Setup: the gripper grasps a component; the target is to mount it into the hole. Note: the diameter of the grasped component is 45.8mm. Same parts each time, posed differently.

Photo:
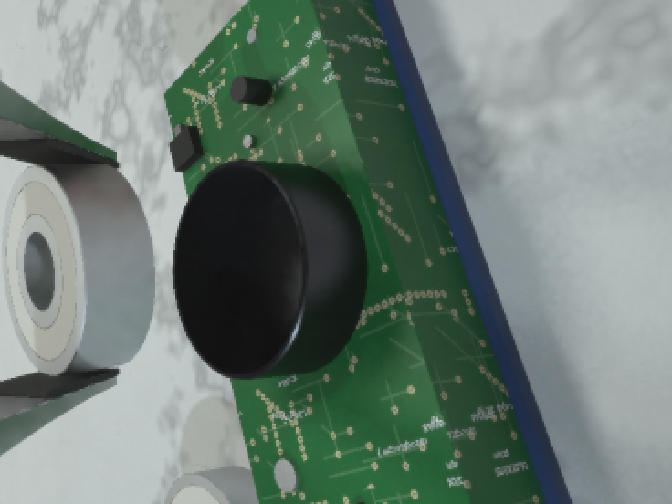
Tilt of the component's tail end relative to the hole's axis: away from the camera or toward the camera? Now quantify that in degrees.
away, 0.8°
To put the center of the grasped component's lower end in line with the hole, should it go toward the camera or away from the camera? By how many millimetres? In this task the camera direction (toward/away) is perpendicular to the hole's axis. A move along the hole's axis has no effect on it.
toward, 18.5 mm
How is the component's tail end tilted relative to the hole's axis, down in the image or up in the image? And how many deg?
down, 4.6°
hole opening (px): (231, 269)

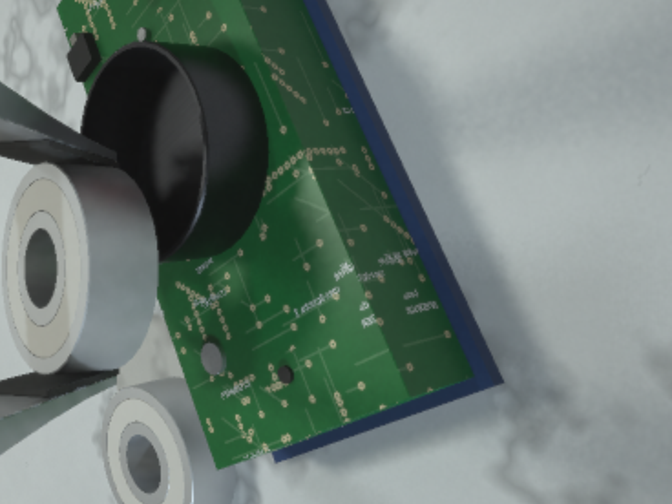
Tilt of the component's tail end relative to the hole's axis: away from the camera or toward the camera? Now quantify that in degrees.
away, 4.0°
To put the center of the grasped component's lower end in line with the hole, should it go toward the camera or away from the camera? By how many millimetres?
toward, 8.0 mm
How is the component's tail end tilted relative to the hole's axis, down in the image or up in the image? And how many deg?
up, 5.7°
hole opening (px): (135, 155)

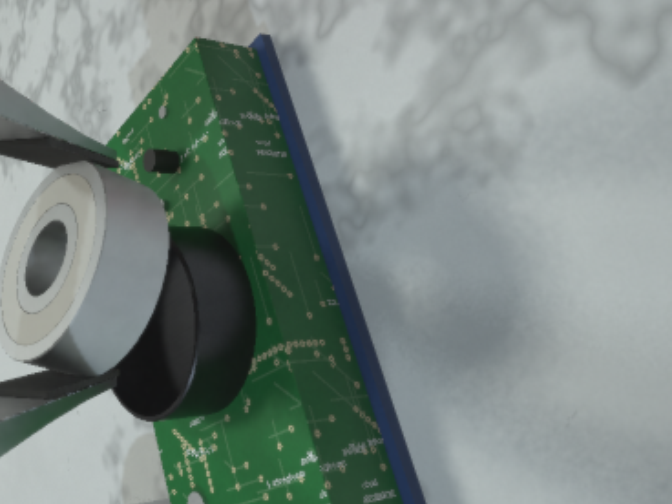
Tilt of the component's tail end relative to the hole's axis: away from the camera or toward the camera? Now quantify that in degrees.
toward, 3.5°
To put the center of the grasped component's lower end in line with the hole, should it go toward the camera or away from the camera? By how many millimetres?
away, 10.6 mm
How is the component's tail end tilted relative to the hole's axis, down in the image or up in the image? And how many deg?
up, 16.7°
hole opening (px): (141, 322)

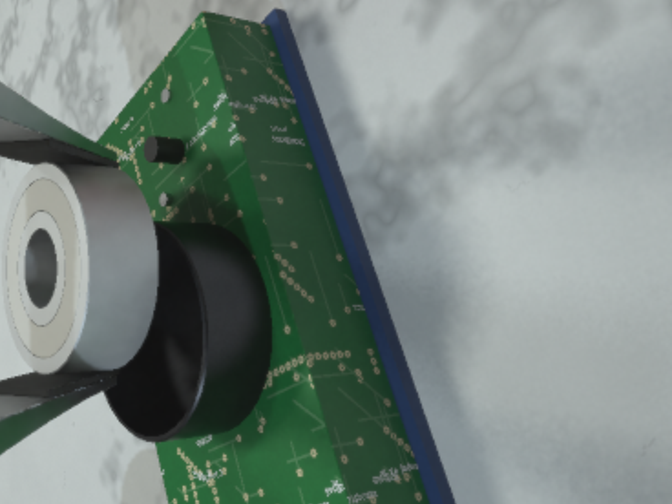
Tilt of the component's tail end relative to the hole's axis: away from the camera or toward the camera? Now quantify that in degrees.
0.0°
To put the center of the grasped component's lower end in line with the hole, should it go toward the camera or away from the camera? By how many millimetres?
toward, 7.8 mm
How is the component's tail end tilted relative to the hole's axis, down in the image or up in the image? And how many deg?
0.0°
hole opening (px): (141, 330)
